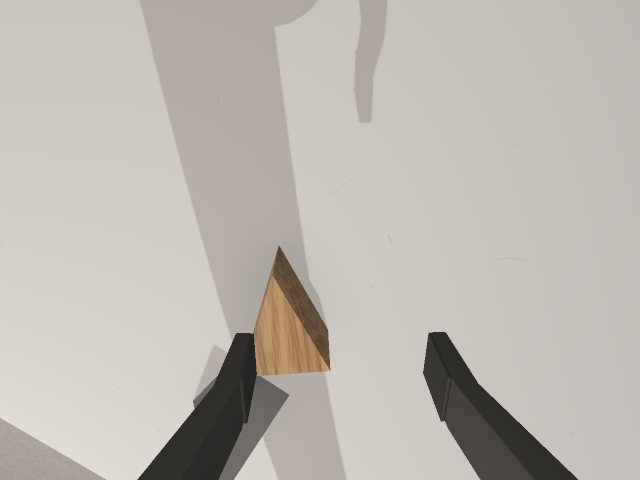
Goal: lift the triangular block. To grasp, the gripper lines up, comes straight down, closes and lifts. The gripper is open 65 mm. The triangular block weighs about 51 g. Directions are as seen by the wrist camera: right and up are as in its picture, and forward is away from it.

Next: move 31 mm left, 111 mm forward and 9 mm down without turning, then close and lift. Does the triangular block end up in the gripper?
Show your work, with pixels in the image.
Open fingertips: (236, 319) and (334, 318)
Their height above the table: 17 mm
Way in: clear.
The fingers overlap it by 26 mm from their tips.
Width at the pads: 44 mm
Once gripped, the pads press on it about 20° from head-on.
Weight: about 51 g
Center of mass: (284, 323), 1 mm horizontally from the middle of where it's gripped
The pads can hold that.
Answer: Yes.

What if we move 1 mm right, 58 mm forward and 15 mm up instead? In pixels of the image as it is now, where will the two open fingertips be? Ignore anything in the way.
(275, 293) and (397, 293)

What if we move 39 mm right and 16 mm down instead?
(358, 396) and (527, 394)
